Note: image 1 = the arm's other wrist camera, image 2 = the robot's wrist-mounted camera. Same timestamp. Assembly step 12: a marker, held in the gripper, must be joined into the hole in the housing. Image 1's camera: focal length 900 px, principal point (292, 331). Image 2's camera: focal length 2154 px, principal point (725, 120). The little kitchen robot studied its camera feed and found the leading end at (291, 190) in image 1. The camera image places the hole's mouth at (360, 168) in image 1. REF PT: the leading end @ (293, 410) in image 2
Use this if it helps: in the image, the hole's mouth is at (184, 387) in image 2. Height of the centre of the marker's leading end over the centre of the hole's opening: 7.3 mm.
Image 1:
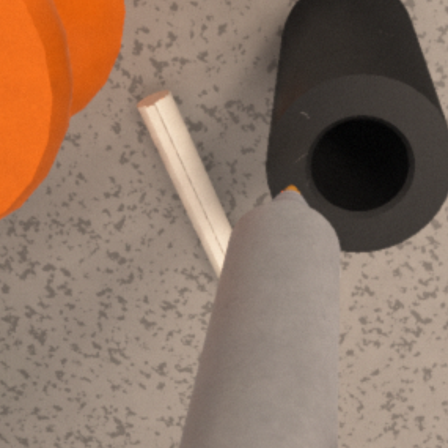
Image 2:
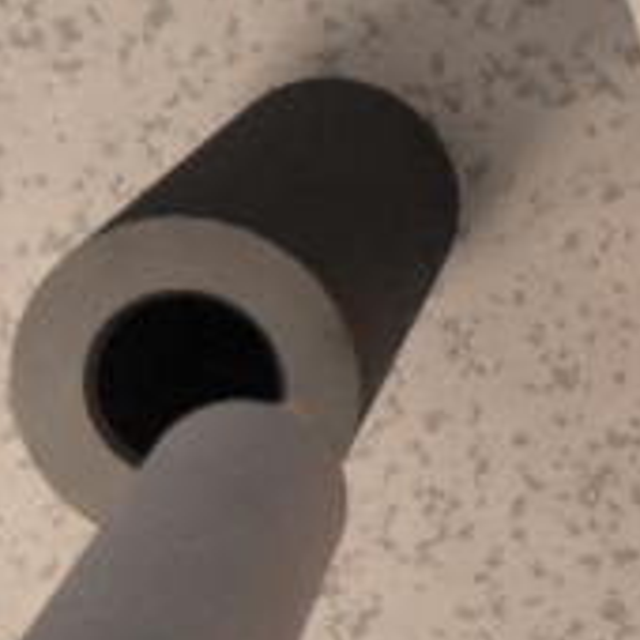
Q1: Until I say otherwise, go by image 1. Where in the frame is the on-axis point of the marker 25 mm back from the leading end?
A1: (282, 264)

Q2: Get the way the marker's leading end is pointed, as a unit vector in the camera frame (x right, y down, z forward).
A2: [0.05, -0.54, 0.84]

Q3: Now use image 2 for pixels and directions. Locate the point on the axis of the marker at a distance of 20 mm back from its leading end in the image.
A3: (249, 492)

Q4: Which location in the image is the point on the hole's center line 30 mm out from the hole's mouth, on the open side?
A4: (87, 508)

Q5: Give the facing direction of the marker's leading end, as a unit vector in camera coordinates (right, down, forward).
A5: [-0.02, -0.19, 0.98]

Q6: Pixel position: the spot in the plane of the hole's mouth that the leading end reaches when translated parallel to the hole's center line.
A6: (309, 384)

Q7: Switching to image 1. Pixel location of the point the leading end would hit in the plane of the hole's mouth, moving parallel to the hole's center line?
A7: (292, 172)

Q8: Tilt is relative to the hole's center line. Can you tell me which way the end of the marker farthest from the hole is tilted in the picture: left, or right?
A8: Left

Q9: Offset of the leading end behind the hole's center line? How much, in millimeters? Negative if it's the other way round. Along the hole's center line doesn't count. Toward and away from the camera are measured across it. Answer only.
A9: 0.3
